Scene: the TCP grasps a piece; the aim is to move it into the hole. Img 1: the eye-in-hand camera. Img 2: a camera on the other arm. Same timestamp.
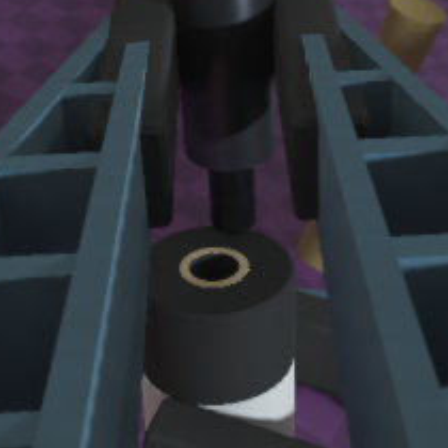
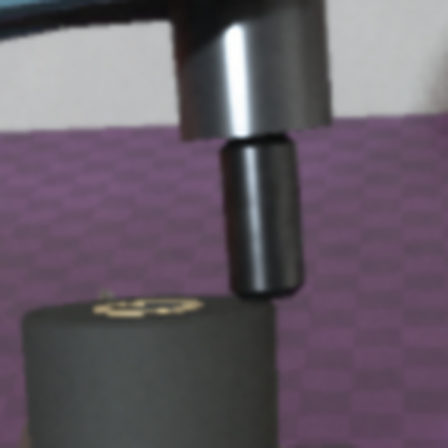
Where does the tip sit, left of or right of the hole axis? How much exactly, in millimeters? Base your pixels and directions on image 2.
right, 8.6 mm

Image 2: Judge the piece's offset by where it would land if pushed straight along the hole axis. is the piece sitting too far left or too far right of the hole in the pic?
too far right

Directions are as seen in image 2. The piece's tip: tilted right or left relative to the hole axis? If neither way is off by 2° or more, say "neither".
right

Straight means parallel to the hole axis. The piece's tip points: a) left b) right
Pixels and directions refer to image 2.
b
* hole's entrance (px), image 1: (214, 266)
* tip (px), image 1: (233, 225)
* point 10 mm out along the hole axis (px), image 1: (211, 190)
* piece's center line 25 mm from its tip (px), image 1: (224, 36)
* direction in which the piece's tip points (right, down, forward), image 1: [0.02, 0.88, 0.47]
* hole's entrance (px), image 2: (148, 307)
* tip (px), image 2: (268, 298)
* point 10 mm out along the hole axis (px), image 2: (140, 158)
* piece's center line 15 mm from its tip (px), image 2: (252, 72)
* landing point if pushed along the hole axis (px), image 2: (268, 300)
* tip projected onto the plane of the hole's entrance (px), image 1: (233, 226)
